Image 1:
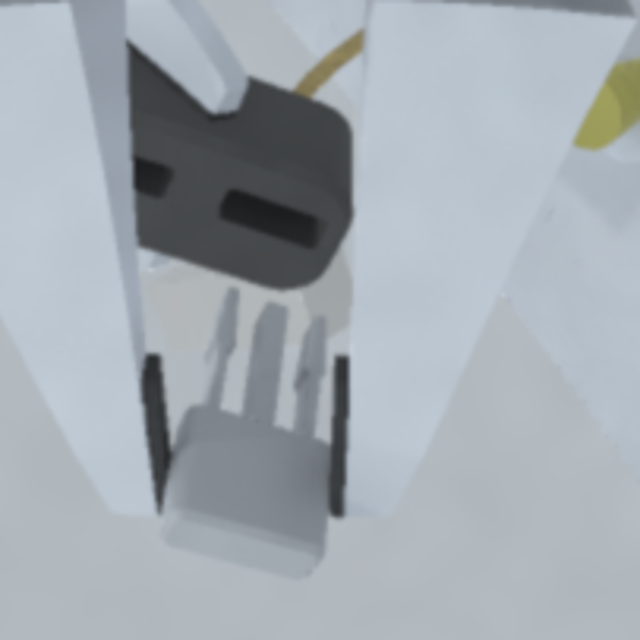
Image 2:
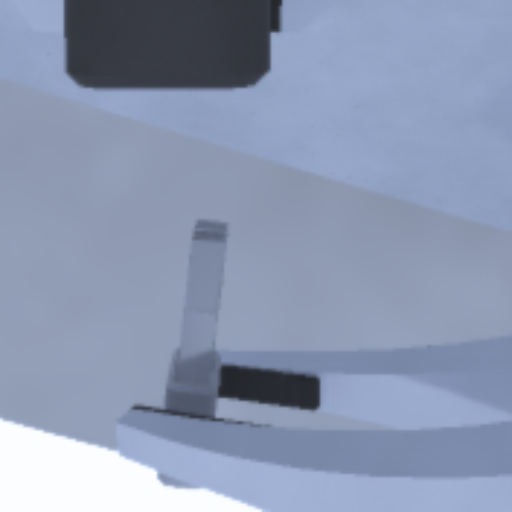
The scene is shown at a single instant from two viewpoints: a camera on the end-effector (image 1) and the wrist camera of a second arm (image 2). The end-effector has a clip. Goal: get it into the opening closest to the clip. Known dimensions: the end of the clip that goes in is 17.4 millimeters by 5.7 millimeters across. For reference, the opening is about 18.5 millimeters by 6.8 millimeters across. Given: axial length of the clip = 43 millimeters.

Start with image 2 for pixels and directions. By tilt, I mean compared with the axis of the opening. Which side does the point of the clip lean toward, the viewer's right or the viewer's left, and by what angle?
The viewer's right, 7°

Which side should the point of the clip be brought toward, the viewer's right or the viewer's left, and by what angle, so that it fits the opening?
The viewer's left, 7°

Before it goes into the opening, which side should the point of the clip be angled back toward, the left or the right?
It should be angled back toward the left.

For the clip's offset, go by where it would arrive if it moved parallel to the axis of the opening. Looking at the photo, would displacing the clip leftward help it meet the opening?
Yes

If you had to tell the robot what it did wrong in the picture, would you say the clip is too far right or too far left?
I'd say it's too far right.
